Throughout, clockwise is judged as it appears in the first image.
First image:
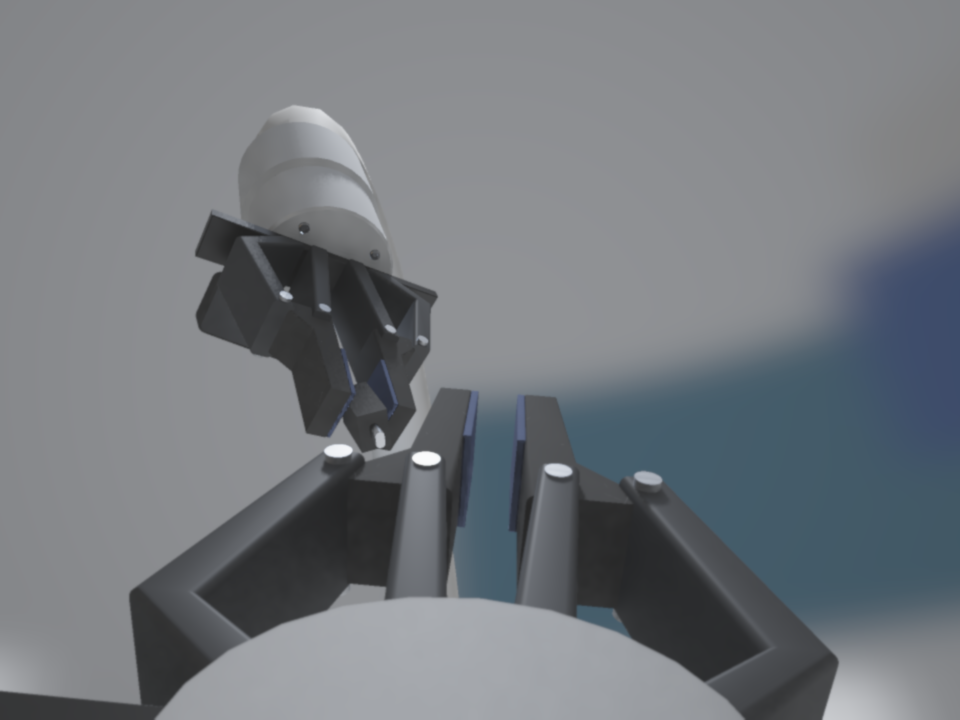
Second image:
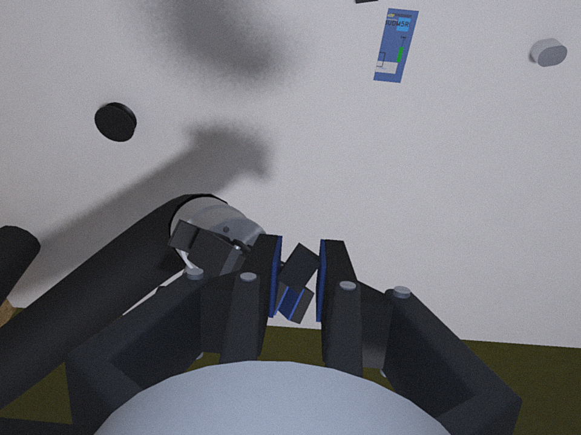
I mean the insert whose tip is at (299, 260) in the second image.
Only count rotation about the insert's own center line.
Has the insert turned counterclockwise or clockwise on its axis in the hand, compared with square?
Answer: Counterclockwise

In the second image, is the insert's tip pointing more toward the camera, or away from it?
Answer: Away
